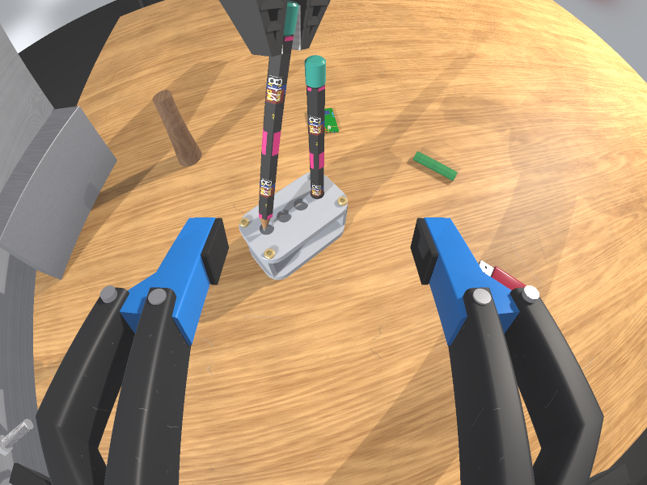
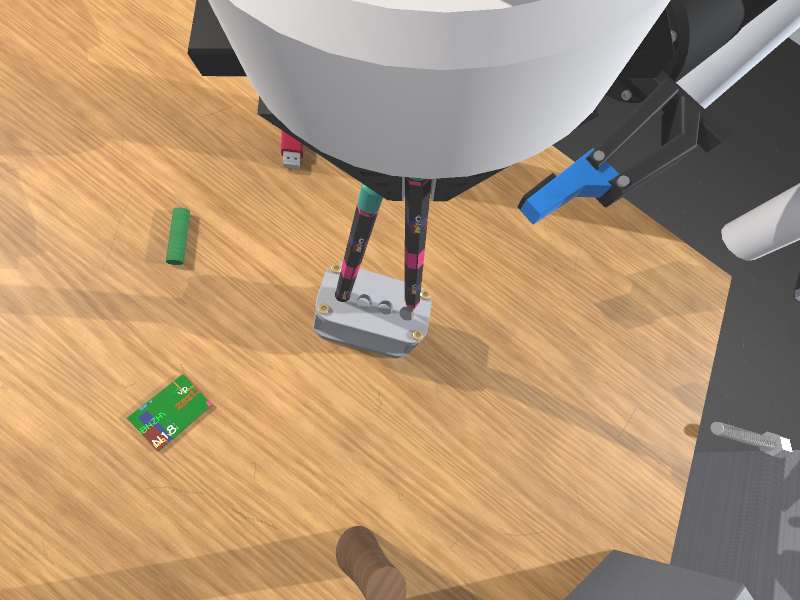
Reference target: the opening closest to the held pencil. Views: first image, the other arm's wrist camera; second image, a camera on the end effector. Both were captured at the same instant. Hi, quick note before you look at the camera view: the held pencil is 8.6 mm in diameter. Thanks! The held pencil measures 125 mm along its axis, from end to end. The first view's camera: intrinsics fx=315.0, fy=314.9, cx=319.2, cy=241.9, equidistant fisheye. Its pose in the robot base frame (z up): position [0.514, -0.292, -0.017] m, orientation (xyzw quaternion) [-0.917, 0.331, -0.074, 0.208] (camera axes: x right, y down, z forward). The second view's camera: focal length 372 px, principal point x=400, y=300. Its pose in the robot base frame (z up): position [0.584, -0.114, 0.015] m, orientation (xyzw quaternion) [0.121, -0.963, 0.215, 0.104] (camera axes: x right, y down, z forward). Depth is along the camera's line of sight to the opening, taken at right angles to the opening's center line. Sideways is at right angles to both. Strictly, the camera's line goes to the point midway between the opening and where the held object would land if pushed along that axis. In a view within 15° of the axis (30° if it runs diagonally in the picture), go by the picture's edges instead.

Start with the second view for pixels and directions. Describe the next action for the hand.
Tilt the held pencil's rear end 15° right, pivoting on its bottom. Move the held pencil 2.5 mm left and 0.8 mm down in the image. Then slide it straight in.
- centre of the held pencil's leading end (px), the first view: x=264, y=230
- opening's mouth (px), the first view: x=266, y=228
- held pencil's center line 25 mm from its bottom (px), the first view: x=266, y=201
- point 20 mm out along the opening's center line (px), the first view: x=261, y=210
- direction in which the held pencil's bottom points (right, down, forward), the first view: [-0.17, 0.59, 0.79]
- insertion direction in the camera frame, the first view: [0.00, 0.43, 0.90]
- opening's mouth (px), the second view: x=406, y=313
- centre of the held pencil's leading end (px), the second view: x=411, y=311
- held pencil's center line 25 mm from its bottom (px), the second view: x=412, y=293
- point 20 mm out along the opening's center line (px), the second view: x=416, y=300
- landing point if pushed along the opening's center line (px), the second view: x=410, y=312
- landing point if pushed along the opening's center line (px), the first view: x=264, y=231
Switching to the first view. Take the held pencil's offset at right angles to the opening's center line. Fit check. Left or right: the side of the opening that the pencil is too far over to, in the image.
Left
